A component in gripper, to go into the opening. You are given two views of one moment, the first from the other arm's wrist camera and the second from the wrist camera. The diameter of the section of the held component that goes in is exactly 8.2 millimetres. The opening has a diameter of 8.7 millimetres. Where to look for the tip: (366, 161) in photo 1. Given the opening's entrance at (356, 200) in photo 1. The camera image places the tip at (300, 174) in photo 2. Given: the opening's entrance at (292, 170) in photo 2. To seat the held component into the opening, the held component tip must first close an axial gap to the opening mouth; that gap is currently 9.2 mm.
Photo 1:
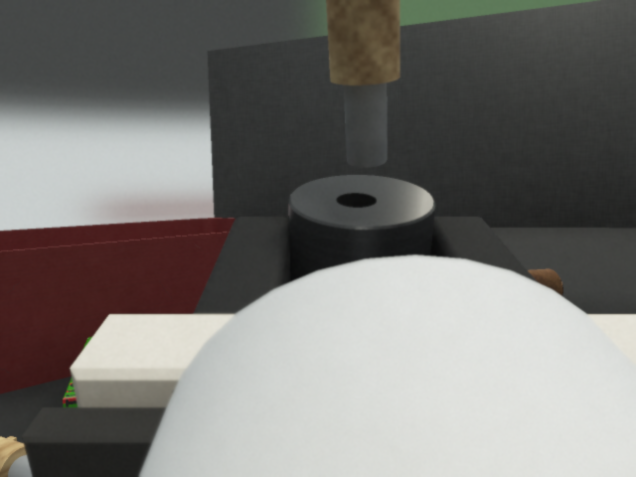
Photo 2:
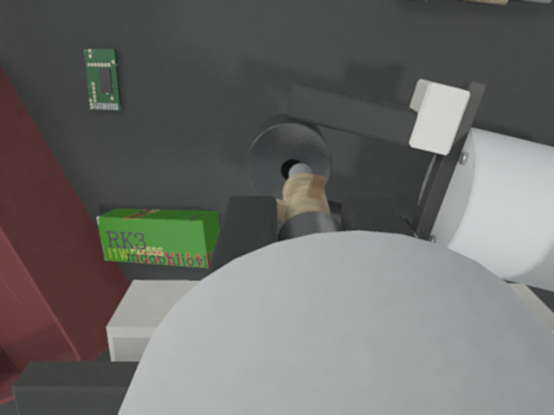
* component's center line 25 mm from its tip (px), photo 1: (363, 28)
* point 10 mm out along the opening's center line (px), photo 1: (357, 154)
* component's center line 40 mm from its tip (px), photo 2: (308, 226)
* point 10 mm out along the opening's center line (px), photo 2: (293, 178)
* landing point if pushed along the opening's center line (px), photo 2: (299, 167)
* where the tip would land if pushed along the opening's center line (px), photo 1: (365, 203)
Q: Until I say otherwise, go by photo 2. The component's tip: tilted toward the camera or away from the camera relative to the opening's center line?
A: toward
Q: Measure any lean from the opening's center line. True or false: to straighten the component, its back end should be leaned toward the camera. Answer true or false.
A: true
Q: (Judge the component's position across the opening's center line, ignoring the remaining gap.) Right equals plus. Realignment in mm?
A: -2.7 mm
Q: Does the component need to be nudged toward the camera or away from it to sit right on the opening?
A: Away from it
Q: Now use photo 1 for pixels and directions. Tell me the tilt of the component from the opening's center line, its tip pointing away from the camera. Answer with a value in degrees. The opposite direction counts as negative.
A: 1
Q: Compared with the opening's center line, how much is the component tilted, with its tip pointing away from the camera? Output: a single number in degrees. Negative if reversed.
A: 1
